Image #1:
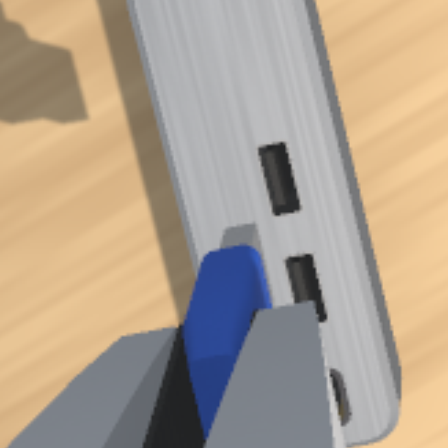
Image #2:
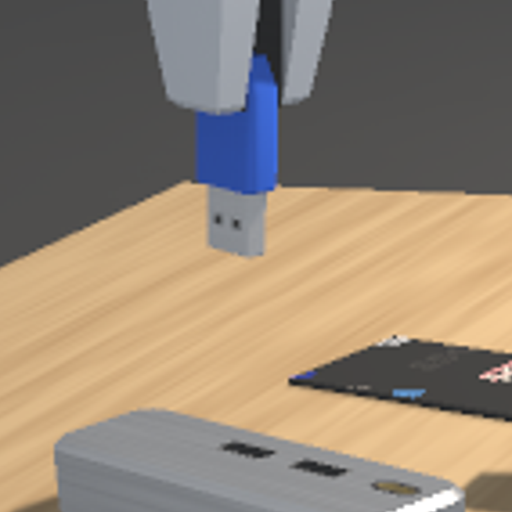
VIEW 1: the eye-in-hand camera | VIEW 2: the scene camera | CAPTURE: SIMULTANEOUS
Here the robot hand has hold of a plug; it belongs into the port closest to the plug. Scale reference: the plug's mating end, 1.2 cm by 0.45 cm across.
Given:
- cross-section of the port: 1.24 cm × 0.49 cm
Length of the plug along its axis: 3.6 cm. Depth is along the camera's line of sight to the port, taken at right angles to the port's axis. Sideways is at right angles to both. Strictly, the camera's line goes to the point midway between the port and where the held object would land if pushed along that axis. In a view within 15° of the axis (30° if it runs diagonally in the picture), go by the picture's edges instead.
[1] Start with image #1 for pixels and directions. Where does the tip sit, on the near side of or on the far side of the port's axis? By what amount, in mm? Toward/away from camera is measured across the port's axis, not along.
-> 0.5 mm to the near side

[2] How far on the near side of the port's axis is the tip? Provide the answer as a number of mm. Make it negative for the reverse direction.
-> +0.5

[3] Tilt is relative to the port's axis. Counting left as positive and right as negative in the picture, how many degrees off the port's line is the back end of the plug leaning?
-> -5°

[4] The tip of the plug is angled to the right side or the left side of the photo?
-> It is angled to the left side.

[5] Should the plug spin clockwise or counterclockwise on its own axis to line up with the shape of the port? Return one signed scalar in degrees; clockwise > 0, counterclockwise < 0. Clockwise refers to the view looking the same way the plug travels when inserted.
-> -2

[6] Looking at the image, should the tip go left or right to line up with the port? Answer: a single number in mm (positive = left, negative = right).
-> +0.7

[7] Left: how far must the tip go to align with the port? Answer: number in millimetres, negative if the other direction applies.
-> +0.7
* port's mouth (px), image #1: x=279, y=179
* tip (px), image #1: x=249, y=264
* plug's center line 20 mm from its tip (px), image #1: x=235, y=334
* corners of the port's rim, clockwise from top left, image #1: x=257, y=147, x=285, y=141, x=301, y=210, x=273, y=216
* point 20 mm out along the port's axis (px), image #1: x=262, y=219
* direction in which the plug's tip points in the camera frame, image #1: [-0.01, -0.17, 0.99]
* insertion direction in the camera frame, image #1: [0.06, -0.13, 0.99]
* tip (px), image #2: x=235, y=250
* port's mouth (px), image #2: x=246, y=450
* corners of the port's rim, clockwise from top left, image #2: x=215, y=447, x=234, y=441, x=278, y=452, x=259, y=459
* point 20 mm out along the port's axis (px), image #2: x=239, y=348
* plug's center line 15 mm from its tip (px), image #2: x=236, y=169
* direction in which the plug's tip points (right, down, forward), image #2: [-0.02, 0.90, 0.44]
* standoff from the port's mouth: 38.5 mm
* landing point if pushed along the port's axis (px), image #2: x=250, y=449
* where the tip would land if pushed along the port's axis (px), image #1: x=284, y=178
